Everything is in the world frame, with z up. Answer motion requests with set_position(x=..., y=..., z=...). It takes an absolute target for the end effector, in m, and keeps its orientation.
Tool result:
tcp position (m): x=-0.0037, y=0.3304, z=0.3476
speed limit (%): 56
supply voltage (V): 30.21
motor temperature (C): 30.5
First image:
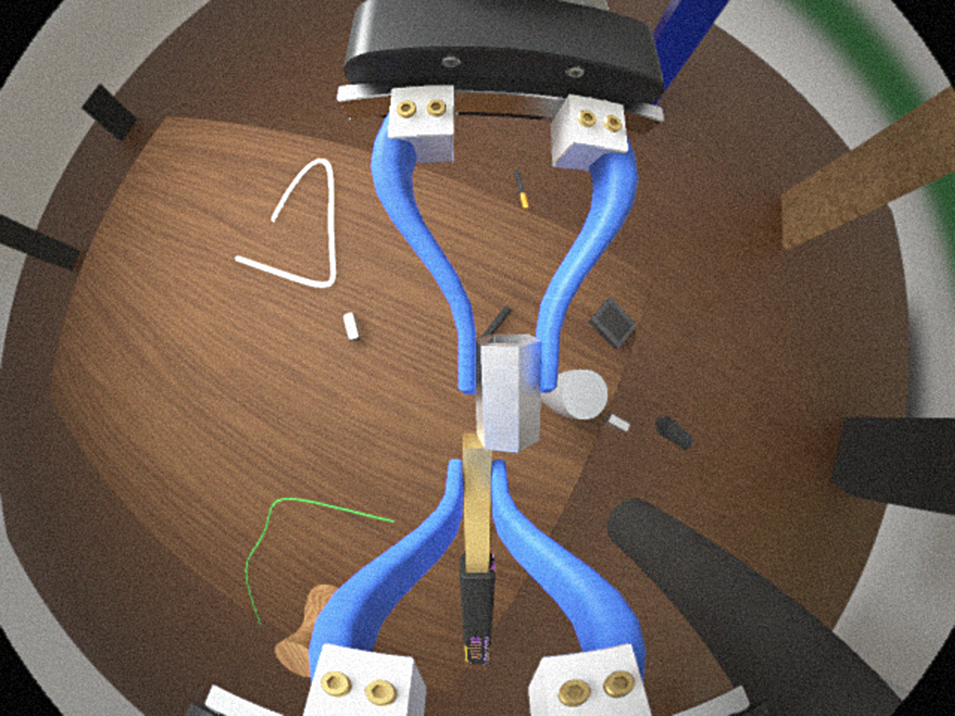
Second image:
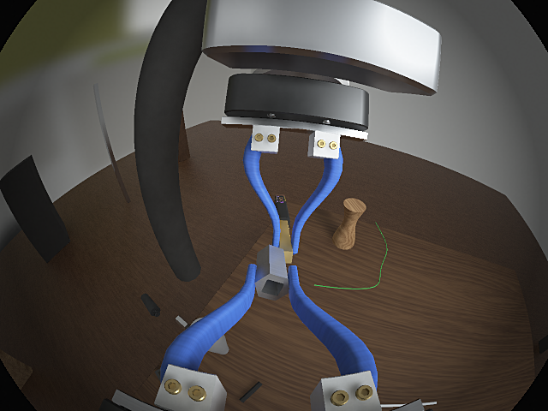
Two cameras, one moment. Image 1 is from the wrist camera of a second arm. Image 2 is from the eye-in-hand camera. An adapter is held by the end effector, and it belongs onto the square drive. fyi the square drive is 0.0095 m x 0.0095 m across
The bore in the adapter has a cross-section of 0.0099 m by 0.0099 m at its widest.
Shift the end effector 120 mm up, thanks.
set_position(x=-0.0037, y=0.3304, z=0.4676)
